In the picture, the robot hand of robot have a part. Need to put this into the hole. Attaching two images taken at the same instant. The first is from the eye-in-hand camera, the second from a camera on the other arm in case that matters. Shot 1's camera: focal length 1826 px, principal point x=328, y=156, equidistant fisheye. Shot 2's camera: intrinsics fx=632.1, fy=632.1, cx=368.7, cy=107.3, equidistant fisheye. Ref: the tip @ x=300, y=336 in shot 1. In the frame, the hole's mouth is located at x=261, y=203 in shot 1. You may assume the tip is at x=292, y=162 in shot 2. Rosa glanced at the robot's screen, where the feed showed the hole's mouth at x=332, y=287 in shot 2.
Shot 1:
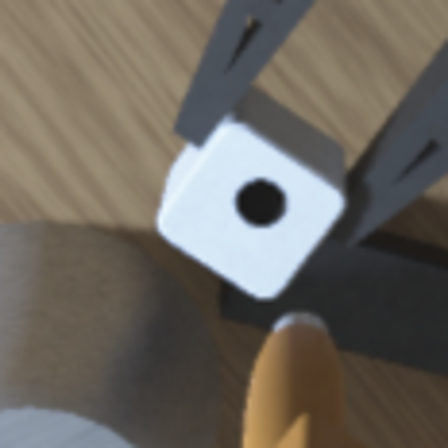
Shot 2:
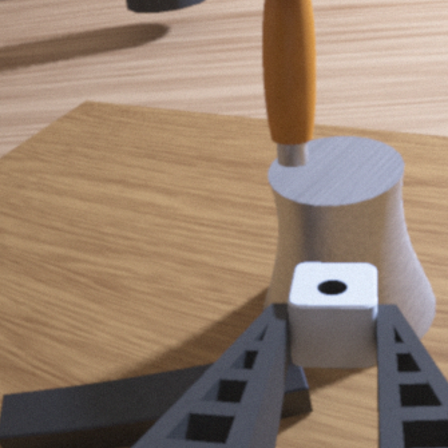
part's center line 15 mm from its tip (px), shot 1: x=297, y=400
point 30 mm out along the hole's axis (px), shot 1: x=248, y=307
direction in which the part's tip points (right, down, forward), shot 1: [0.01, -0.34, 0.94]
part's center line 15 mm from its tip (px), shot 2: x=290, y=86
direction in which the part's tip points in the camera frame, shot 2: [0.00, 0.96, 0.27]
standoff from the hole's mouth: 28.0 mm
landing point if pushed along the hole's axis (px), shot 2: x=299, y=285
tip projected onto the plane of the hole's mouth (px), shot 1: x=306, y=236
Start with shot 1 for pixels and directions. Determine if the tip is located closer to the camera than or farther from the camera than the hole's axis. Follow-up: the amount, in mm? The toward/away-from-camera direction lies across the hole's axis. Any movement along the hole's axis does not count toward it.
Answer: 3.9 mm farther
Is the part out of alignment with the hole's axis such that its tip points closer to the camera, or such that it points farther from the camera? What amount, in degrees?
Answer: 0°
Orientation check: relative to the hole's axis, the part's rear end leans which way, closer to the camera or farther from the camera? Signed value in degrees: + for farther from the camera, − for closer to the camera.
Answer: 0
